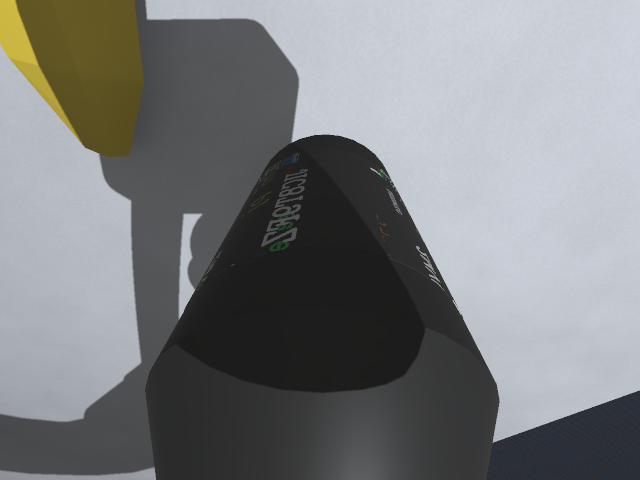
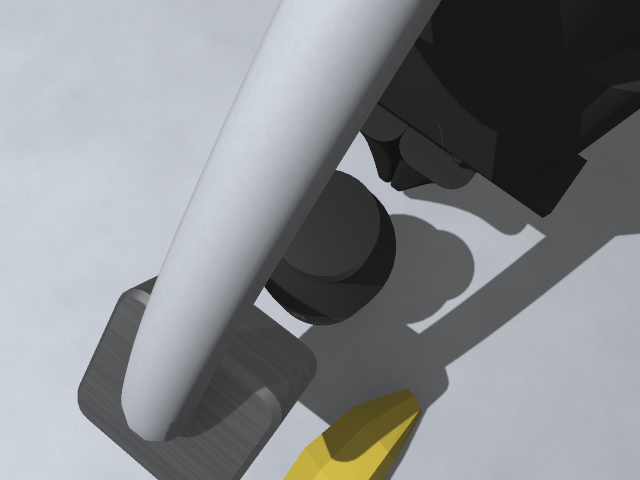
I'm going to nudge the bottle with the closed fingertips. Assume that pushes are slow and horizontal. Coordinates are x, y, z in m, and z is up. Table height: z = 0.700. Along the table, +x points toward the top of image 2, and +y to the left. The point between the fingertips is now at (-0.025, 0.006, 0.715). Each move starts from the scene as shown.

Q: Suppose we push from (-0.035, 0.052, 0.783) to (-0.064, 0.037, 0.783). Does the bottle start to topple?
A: Yes.

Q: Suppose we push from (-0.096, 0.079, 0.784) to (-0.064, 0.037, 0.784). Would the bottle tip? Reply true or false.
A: true
